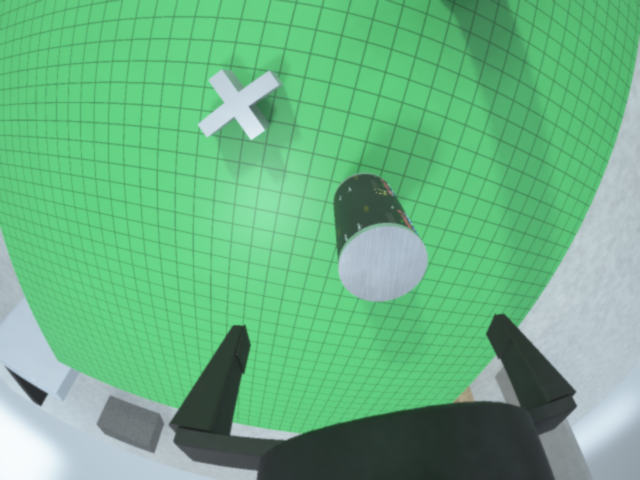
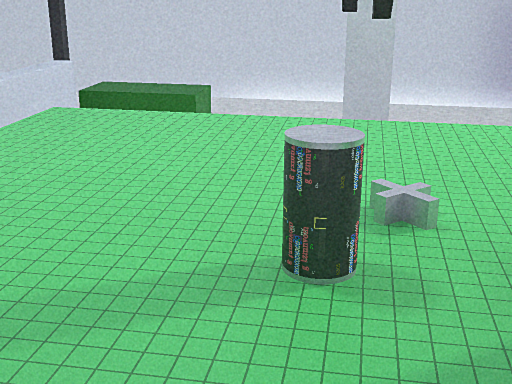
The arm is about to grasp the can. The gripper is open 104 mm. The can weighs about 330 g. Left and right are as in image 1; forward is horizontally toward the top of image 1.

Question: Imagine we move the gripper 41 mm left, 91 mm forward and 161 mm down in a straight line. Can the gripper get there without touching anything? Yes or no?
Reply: Yes
